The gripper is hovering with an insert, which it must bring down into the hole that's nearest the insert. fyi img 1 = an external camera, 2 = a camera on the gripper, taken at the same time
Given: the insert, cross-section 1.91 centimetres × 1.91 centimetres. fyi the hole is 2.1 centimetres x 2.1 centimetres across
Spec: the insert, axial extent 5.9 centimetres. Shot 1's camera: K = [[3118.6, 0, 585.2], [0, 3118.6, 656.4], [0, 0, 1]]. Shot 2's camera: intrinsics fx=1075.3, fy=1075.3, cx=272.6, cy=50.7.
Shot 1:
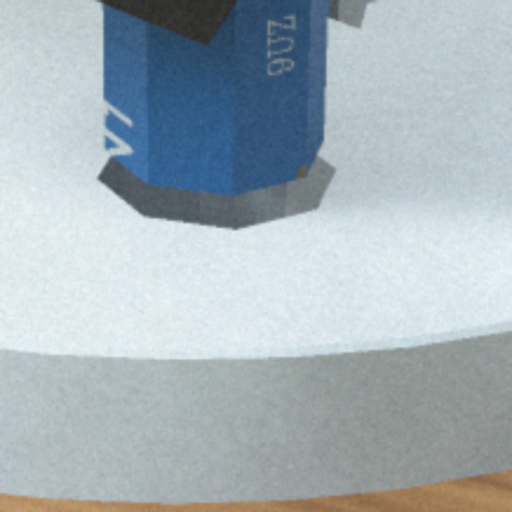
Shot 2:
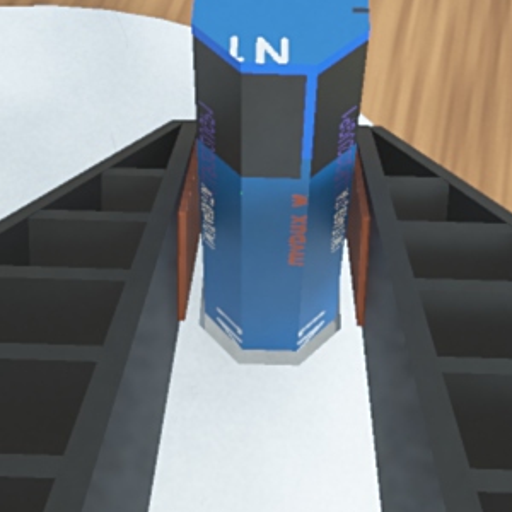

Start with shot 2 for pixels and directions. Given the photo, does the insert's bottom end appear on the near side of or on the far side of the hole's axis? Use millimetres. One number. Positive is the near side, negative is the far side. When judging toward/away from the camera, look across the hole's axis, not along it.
+0.3
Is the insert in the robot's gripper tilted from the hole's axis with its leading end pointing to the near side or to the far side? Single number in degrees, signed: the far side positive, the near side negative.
0
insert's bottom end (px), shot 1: (215, 145)
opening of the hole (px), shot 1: (217, 173)
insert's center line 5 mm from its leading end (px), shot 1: (215, 96)
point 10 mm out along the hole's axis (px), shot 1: (219, 75)
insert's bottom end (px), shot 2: (271, 291)
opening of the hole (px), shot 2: (270, 300)
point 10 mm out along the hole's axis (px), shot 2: (271, 263)
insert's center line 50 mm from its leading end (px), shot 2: (279, 58)
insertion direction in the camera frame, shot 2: [-0.02, 0.70, 0.71]
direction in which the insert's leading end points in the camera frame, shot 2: [-0.02, 0.70, 0.72]
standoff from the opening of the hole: 2.9 mm
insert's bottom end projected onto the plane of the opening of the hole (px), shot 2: (270, 302)
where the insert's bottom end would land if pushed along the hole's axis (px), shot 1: (214, 173)
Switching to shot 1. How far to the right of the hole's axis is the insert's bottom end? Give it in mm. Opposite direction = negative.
-0.3
